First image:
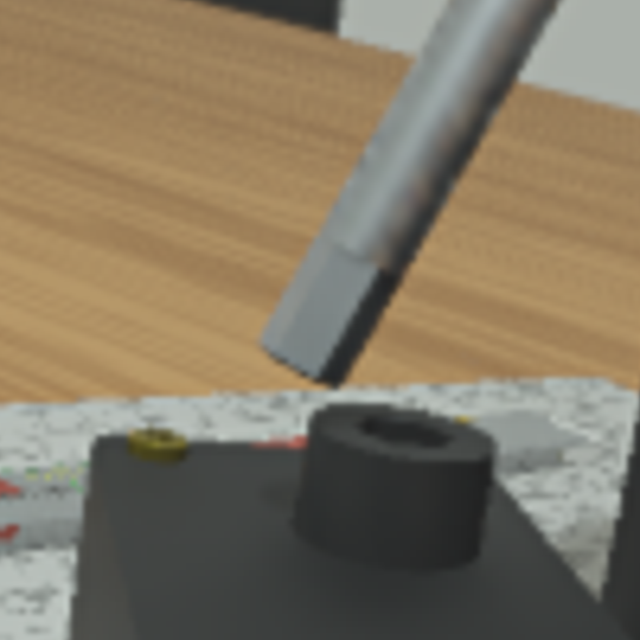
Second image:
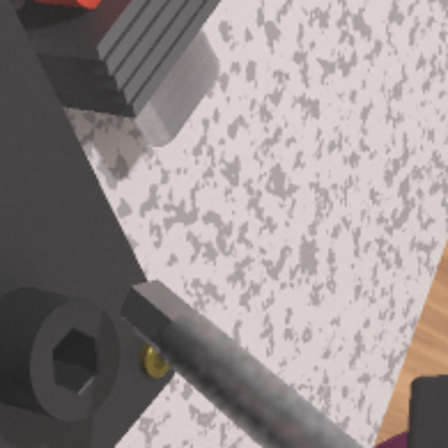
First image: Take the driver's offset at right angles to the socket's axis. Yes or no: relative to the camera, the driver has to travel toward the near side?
No
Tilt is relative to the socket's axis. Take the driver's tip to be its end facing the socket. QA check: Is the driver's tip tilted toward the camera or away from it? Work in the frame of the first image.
The tip is tilted 8.2° toward the camera.
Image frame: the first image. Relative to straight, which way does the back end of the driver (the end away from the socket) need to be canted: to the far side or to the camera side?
Camera side
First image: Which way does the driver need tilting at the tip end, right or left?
Right
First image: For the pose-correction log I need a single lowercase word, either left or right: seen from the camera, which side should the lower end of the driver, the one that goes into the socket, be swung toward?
right
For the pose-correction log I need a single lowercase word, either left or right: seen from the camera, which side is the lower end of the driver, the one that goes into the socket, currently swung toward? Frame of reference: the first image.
left
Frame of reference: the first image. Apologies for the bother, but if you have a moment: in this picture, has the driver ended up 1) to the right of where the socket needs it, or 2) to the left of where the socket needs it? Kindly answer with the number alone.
2
